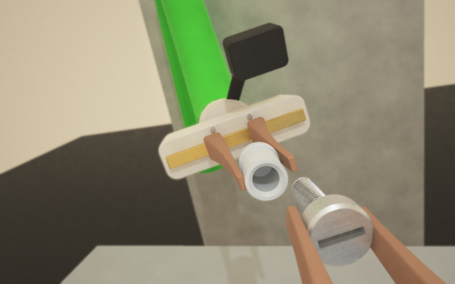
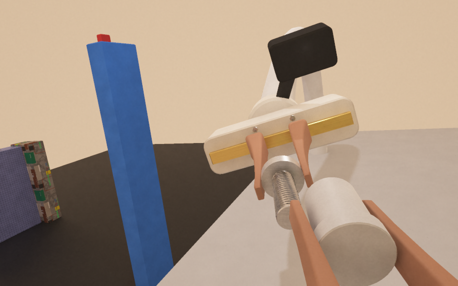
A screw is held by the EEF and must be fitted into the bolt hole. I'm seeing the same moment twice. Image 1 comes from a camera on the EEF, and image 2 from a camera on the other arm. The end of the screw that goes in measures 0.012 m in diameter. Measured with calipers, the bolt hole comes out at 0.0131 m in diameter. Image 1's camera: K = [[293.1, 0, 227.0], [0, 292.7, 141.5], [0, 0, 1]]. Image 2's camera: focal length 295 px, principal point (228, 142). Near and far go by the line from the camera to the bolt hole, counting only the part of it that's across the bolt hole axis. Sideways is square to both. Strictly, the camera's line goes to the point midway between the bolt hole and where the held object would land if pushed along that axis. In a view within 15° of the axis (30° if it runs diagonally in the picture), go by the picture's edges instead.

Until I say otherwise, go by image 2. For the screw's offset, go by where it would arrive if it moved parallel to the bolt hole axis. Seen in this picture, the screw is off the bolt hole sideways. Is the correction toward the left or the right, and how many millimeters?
Toward the right, 17.5 mm
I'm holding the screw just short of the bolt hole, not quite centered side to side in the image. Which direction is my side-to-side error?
Leftward.
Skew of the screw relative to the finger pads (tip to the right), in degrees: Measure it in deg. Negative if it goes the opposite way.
+1
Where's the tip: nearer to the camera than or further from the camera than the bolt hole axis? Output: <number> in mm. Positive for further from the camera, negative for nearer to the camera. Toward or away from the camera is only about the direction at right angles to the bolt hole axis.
+4.1
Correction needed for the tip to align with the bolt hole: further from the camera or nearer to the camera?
Nearer
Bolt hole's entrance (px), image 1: (266, 180)
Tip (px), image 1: (303, 188)
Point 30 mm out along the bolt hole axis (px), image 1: (277, 207)
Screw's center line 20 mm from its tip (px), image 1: (316, 205)
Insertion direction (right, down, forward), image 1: [-0.01, -0.20, 0.98]
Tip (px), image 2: (290, 218)
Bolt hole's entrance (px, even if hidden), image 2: (330, 200)
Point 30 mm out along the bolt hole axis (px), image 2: (317, 170)
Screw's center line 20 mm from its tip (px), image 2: (285, 195)
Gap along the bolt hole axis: 0.2 mm
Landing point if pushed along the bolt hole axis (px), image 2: (290, 218)
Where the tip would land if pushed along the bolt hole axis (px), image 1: (303, 188)
